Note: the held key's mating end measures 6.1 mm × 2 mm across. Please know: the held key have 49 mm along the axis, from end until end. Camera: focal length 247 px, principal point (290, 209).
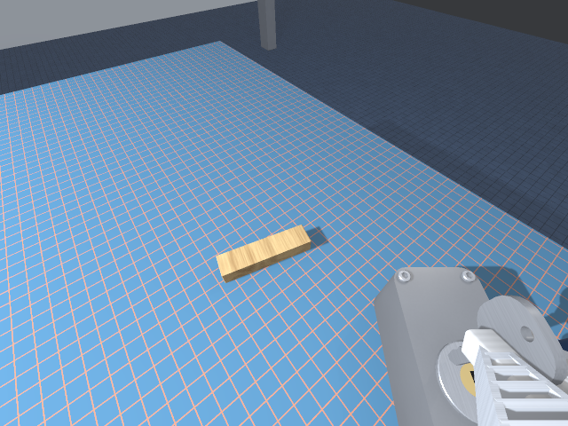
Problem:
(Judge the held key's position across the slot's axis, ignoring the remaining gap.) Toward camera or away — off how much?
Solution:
7.5 mm toward the camera.
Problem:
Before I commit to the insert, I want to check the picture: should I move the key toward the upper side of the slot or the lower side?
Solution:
Move it toward the lower side in the picture.
